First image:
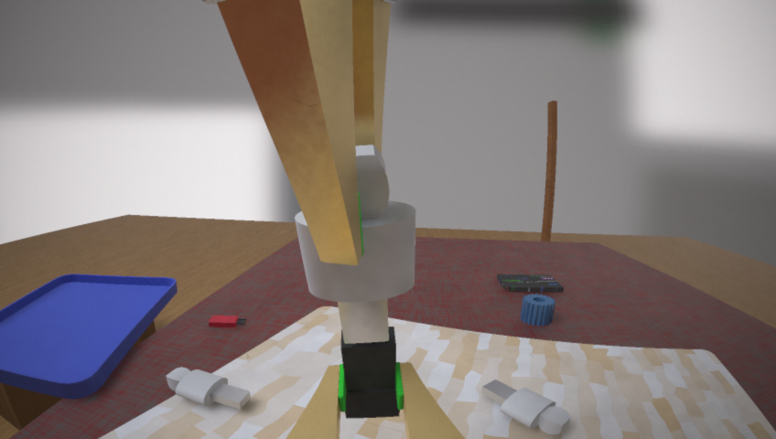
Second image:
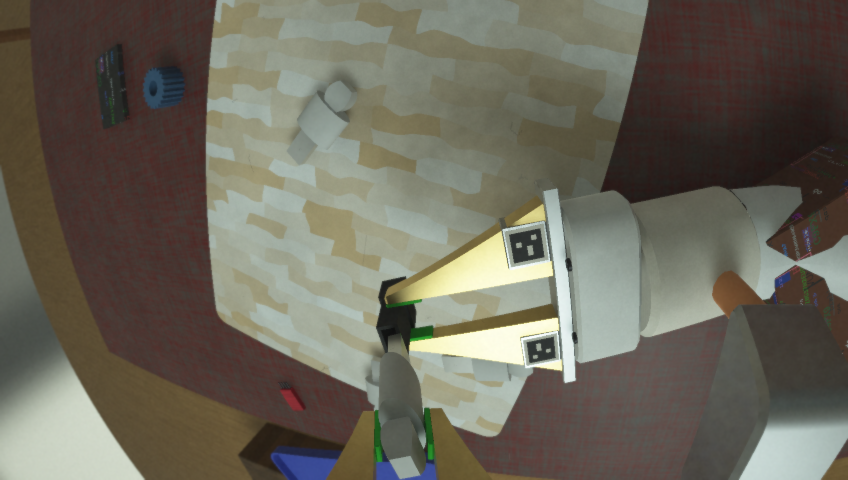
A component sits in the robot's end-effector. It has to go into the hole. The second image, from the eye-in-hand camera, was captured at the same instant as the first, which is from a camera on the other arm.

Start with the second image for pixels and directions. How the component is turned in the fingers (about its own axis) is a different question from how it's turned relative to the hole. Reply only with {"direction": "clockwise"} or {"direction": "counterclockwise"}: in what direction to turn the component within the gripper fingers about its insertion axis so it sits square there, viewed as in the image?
{"direction": "clockwise"}
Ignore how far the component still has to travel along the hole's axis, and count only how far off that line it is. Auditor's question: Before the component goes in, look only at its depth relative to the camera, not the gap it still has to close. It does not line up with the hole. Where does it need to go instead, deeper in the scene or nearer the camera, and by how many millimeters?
Deeper in the scene, 0.7 mm
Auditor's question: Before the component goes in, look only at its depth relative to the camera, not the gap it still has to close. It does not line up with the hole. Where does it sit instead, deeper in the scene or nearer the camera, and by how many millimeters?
Nearer the camera, 0.7 mm
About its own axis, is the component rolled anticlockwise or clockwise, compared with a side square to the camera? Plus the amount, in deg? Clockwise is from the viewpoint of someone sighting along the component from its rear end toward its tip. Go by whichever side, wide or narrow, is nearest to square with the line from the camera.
15° anticlockwise
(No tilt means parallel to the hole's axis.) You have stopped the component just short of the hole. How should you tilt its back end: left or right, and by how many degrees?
Left, 5°
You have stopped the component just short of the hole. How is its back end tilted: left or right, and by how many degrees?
Right, 5°
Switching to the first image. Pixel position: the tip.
(366, 336)
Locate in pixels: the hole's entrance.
(368, 336)
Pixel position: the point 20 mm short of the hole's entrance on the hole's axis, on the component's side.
(365, 286)
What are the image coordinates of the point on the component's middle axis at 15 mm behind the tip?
(362, 301)
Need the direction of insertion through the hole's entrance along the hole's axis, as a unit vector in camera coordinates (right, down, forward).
[0.00, 0.90, 0.44]
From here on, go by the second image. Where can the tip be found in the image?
(399, 347)
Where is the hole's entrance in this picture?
(392, 343)
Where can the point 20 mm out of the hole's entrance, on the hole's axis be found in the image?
(387, 375)
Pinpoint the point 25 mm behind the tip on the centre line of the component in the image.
(401, 390)
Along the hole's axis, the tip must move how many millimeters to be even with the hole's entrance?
3.0 mm
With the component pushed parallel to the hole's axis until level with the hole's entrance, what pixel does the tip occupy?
(399, 342)
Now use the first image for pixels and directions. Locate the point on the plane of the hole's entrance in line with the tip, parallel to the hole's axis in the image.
(366, 343)
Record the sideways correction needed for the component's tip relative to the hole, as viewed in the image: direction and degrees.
Left, 2°
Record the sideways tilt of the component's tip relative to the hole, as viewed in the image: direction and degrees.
Right, 2°
